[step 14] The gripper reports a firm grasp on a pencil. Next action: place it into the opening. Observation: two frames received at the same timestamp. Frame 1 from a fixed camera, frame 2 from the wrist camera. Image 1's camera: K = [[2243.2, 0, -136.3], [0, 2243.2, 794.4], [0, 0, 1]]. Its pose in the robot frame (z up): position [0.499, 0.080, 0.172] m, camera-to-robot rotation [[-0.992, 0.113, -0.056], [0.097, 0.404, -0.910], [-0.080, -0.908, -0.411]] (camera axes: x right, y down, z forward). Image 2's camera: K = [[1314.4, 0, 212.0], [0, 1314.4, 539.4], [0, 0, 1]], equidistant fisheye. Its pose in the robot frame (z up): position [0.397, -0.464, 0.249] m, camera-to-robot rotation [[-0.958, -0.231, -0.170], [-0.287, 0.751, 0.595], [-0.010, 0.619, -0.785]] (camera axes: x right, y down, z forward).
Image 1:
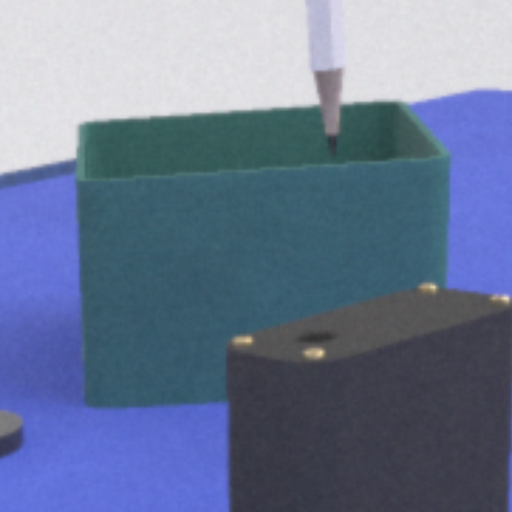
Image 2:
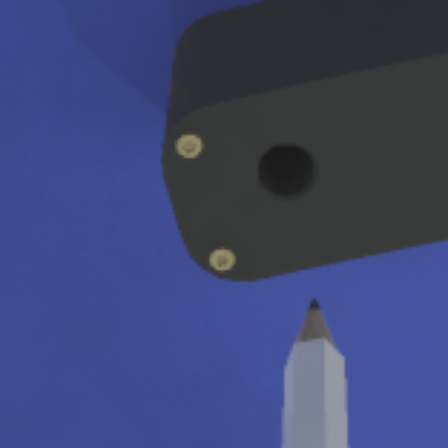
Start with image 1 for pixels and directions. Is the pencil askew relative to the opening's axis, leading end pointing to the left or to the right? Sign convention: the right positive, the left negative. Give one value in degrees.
4

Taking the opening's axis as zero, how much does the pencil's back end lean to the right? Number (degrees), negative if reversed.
-4

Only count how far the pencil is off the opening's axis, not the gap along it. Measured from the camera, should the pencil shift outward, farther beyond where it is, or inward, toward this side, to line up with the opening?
Outward

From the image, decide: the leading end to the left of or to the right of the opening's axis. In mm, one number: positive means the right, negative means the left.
3.7
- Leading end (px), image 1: (333, 155)
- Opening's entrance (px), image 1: (315, 336)
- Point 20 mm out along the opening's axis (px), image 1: (315, 243)
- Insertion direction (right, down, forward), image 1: [0.08, 0.91, 0.41]
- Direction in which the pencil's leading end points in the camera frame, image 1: [0.14, 0.91, 0.40]
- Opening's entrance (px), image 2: (286, 171)
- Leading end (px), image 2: (314, 301)
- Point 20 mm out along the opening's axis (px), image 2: (291, 223)
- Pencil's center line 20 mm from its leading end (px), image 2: (314, 373)
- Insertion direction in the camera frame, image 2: [0.01, -0.62, 0.79]
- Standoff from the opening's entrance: 38.2 mm
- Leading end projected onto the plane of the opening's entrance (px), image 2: (300, 189)
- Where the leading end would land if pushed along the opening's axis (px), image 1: (332, 337)
